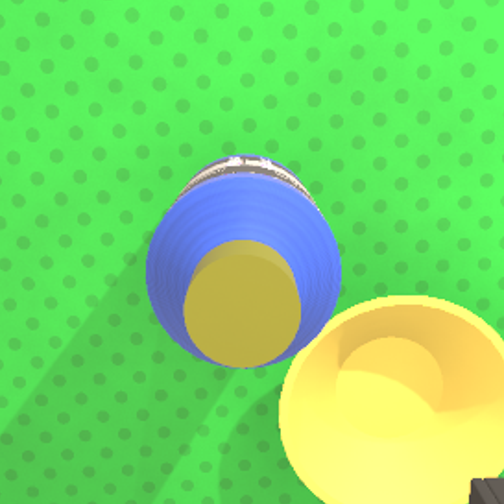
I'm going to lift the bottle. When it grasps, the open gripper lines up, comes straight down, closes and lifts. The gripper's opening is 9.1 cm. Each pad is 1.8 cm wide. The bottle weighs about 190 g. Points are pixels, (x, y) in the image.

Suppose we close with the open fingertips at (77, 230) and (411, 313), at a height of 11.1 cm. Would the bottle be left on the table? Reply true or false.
false
